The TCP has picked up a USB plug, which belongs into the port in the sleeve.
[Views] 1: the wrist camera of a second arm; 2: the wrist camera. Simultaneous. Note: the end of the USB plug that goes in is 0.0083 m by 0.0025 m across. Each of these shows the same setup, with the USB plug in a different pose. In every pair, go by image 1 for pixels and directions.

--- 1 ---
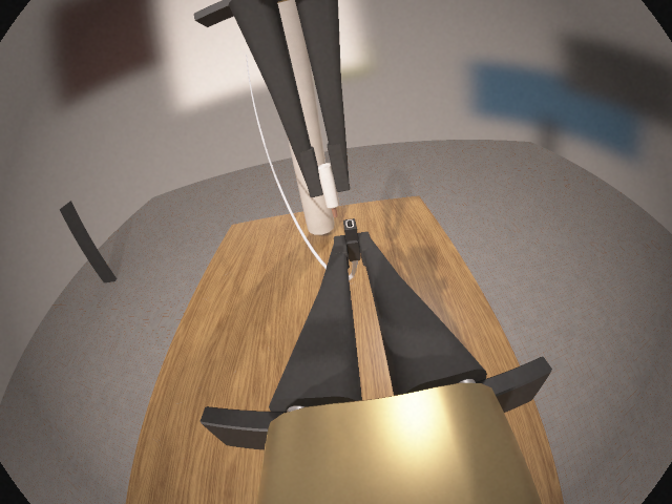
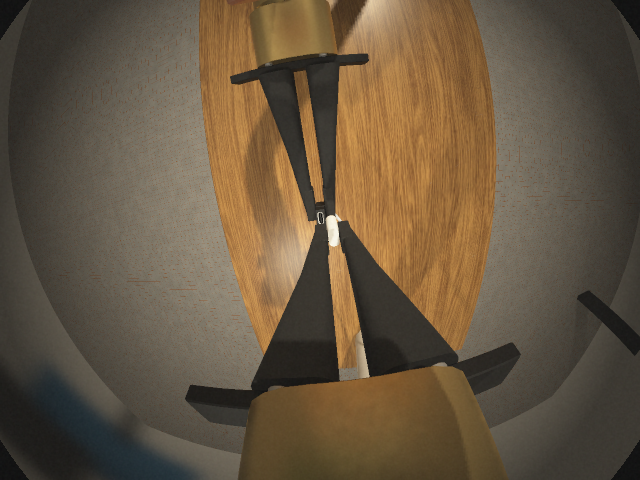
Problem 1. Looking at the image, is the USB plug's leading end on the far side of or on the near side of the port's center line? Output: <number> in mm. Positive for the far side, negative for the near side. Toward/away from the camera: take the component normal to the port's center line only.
0.5

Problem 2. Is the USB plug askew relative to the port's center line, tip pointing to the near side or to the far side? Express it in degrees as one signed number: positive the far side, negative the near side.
0

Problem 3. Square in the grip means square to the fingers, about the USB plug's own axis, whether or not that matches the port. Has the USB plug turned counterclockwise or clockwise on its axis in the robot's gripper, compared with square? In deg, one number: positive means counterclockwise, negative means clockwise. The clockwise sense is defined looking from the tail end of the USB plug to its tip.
0

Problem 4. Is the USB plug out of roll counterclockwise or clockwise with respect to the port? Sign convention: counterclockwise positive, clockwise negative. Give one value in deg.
0

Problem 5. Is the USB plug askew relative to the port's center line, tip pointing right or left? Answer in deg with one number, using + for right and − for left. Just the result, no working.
3

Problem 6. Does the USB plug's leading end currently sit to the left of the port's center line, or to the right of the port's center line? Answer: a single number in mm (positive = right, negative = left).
-7.6
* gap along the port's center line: 6.9 mm

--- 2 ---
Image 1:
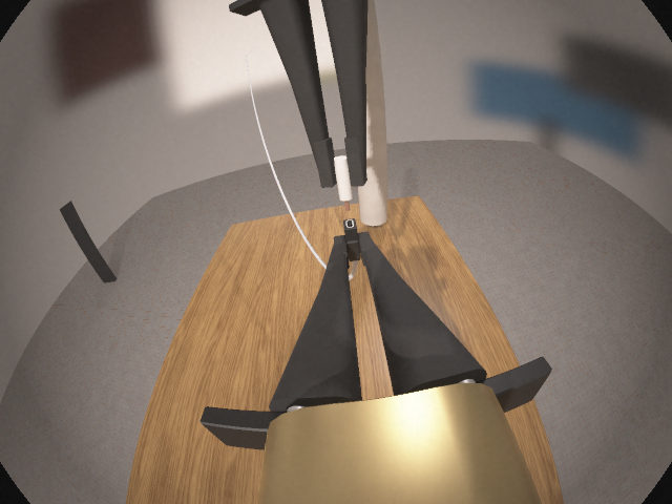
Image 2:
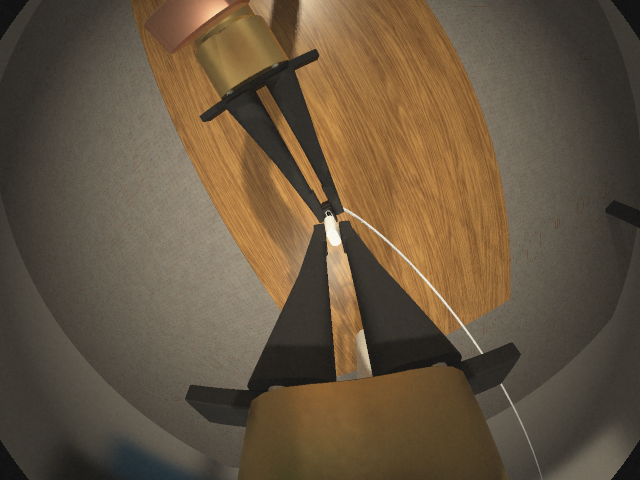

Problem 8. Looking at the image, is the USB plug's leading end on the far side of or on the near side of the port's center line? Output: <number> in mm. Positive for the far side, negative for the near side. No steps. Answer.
0.0

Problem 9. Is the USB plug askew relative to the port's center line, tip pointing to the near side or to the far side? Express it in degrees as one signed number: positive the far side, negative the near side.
0

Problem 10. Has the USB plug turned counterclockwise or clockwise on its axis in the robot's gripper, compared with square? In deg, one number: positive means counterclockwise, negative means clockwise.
19

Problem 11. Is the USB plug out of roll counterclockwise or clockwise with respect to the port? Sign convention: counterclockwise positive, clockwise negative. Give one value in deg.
0

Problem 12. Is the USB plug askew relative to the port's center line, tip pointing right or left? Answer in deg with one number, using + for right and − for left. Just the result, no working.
0

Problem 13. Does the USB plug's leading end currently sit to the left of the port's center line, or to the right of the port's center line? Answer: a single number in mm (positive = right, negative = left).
0.0
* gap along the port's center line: 9.9 mm

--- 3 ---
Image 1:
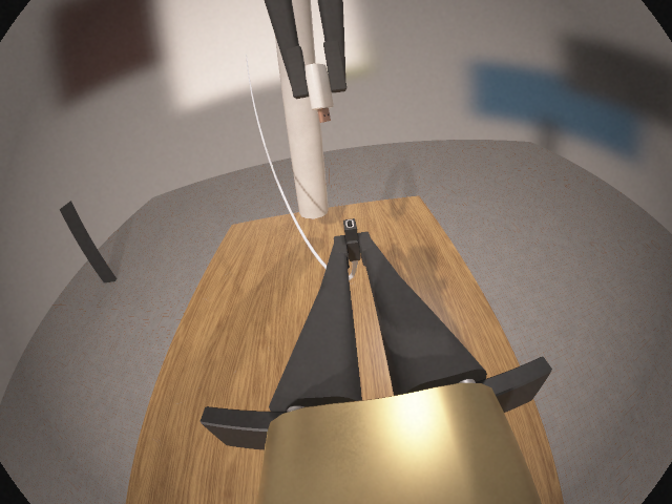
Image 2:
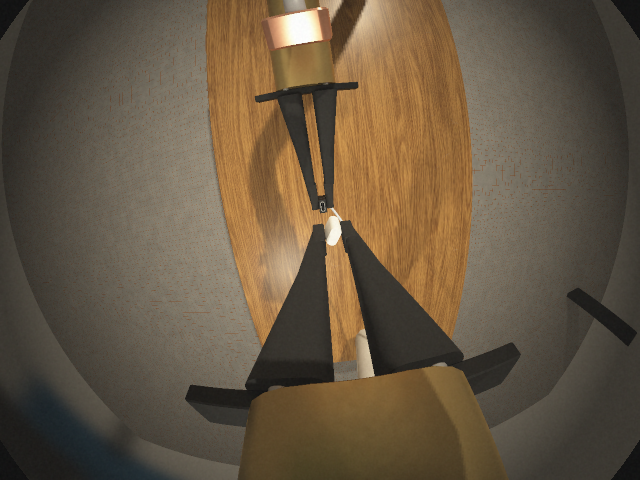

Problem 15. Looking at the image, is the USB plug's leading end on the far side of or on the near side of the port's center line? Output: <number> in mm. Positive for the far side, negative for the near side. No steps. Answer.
-4.0

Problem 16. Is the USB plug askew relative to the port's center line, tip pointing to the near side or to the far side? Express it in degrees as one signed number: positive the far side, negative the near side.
-1

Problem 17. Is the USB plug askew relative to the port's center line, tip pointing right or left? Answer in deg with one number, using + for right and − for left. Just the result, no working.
0

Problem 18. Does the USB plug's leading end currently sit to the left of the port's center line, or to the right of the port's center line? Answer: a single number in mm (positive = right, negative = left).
-4.4
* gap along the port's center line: 60.9 mm

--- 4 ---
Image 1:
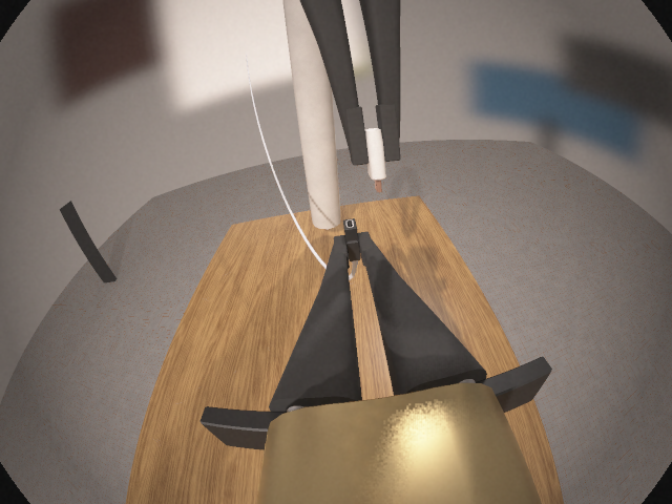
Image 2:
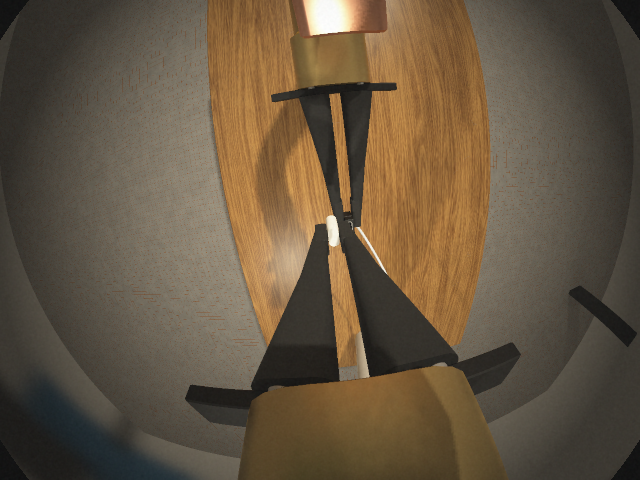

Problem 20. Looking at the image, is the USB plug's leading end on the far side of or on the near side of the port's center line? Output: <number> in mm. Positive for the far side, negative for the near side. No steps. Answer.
-15.8

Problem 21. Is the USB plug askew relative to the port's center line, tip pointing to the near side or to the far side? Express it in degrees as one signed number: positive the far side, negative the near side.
0

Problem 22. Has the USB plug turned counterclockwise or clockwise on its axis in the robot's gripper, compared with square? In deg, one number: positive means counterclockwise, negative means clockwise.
0

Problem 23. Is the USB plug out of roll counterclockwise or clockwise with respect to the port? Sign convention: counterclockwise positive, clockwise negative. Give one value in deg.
0

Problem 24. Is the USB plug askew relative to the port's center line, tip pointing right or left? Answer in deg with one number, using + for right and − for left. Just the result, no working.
0

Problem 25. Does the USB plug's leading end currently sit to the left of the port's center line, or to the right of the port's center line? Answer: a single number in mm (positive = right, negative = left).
17.6
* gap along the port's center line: 24.9 mm

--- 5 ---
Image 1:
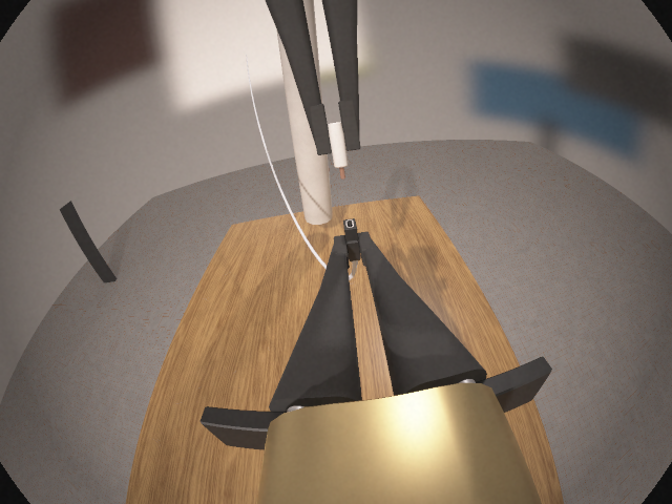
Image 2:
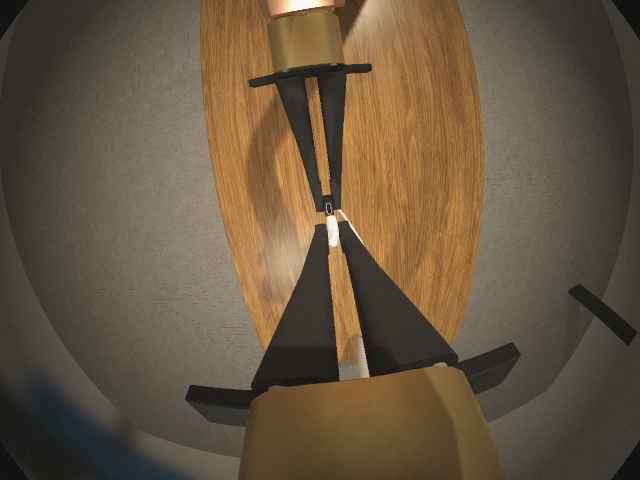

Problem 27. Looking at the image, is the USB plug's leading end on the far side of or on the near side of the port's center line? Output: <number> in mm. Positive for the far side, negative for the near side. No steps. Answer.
0.0

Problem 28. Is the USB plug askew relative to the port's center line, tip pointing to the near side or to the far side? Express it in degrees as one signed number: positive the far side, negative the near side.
0

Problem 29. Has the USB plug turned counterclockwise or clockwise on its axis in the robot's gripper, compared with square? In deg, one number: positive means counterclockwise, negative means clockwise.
0

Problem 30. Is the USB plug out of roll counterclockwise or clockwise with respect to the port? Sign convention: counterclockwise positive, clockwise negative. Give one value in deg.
0

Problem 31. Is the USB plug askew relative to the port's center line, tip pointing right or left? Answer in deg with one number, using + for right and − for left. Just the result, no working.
0

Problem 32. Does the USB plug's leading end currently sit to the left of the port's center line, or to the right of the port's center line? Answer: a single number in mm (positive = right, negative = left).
0.0
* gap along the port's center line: 29.1 mm

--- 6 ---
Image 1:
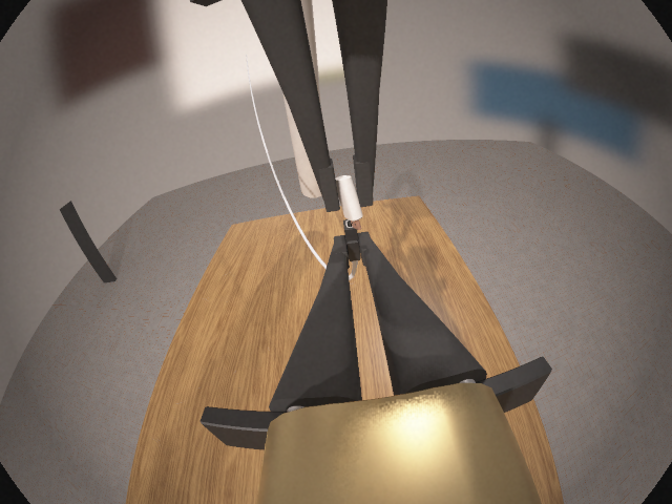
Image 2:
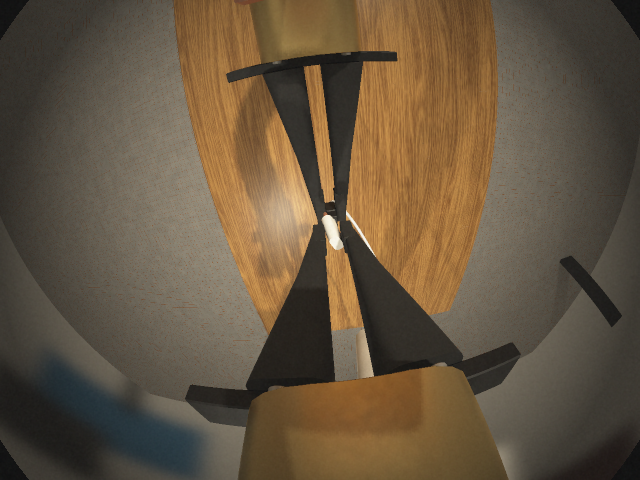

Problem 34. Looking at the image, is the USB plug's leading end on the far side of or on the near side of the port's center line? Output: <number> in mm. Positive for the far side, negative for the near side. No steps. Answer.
-8.3

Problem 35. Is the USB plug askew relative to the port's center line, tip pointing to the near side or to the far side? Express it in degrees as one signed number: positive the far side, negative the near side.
-4

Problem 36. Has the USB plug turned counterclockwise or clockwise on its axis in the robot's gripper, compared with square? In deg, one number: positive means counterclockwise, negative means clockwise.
24

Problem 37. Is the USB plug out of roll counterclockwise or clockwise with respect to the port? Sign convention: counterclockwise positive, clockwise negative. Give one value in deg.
24

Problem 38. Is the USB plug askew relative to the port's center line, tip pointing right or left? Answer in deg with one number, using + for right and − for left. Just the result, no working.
8

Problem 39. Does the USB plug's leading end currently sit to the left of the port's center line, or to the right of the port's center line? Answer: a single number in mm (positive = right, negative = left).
3.9
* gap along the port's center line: 0.8 mm
